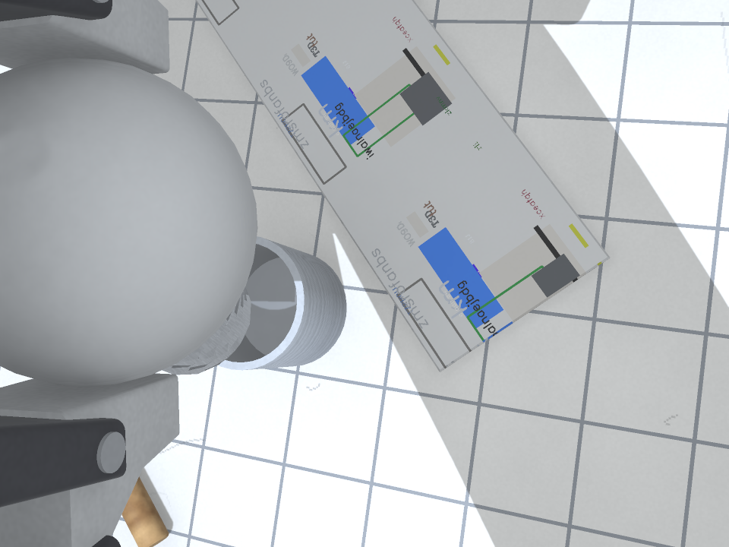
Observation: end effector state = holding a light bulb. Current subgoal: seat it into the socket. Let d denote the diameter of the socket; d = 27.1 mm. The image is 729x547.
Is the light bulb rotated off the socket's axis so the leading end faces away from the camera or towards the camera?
away
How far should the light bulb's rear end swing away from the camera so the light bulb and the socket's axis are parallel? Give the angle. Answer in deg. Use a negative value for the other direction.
+16
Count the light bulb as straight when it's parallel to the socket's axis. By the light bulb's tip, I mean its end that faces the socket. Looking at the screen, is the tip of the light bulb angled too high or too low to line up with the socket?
Too low
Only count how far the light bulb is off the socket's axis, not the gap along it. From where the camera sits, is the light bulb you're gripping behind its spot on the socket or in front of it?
Behind
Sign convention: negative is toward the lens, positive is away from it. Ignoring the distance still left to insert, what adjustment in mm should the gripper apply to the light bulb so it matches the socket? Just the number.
-4.1
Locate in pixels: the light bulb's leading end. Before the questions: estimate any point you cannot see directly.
[190, 313]
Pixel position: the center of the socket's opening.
[241, 301]
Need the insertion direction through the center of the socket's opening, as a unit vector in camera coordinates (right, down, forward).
[0.28, 0.10, 0.95]
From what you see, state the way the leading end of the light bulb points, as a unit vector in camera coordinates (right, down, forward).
[-0.01, 0.28, 0.96]
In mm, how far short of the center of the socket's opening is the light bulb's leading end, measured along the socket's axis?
13.9 mm
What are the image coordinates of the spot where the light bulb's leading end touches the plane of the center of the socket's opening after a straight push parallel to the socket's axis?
[222, 316]
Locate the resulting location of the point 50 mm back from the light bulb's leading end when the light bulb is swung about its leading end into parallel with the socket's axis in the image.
[1, 298]
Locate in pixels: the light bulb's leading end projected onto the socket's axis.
[210, 297]
